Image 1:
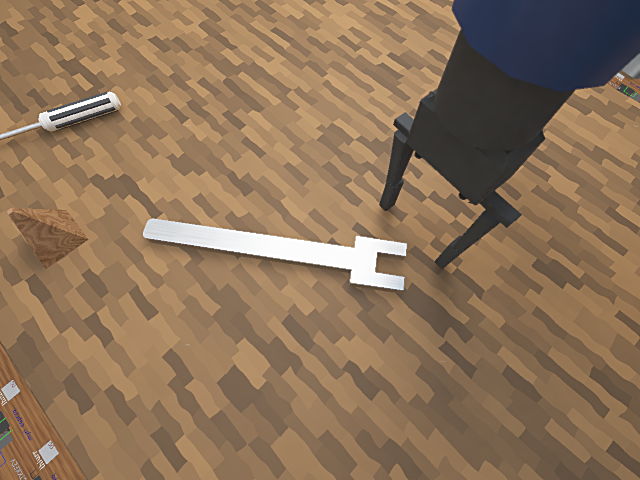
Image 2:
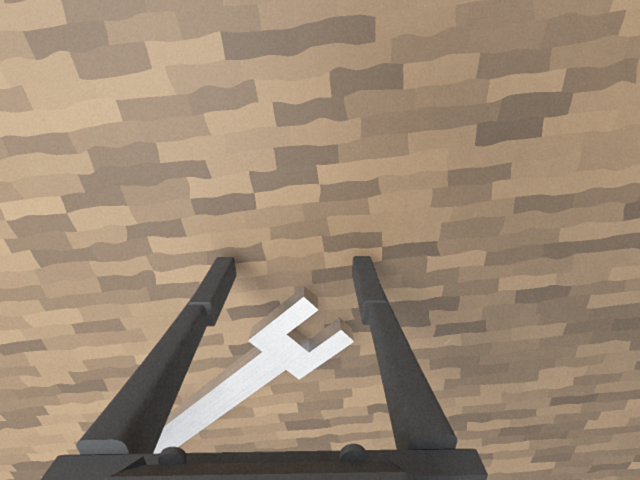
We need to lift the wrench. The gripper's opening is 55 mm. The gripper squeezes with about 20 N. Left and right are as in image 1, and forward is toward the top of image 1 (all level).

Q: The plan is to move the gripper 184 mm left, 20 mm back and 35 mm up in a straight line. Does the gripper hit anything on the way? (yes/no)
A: no
